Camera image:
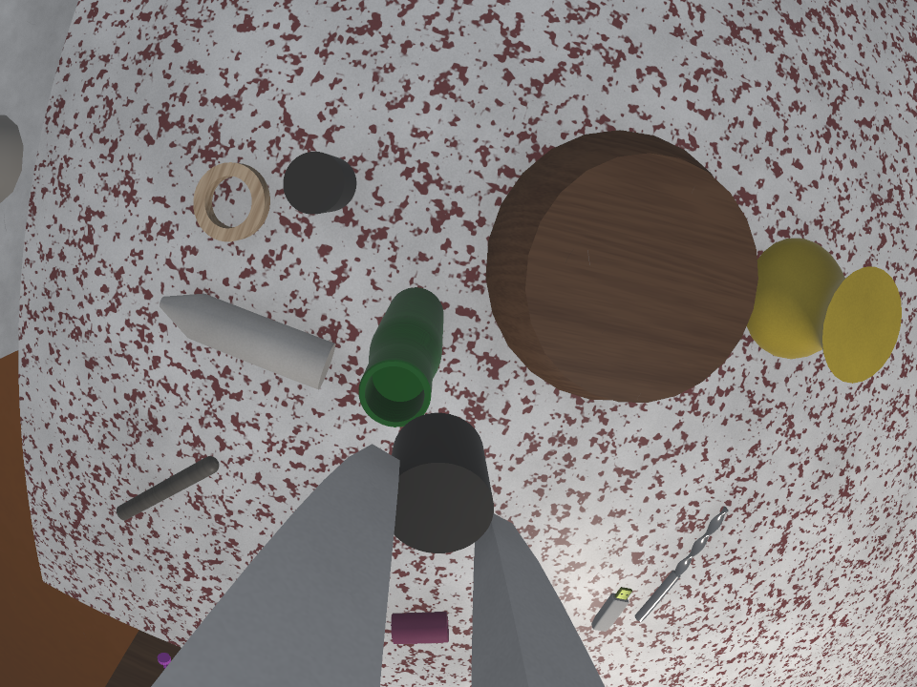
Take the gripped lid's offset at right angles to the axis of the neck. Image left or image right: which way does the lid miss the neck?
Image right
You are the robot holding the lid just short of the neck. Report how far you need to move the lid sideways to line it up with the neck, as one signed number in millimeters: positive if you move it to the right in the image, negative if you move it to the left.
-12.8 mm
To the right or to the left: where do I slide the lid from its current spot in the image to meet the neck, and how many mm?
To the left, 12.8 mm
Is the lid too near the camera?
No
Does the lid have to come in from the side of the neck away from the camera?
Yes
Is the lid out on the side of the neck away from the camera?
Yes
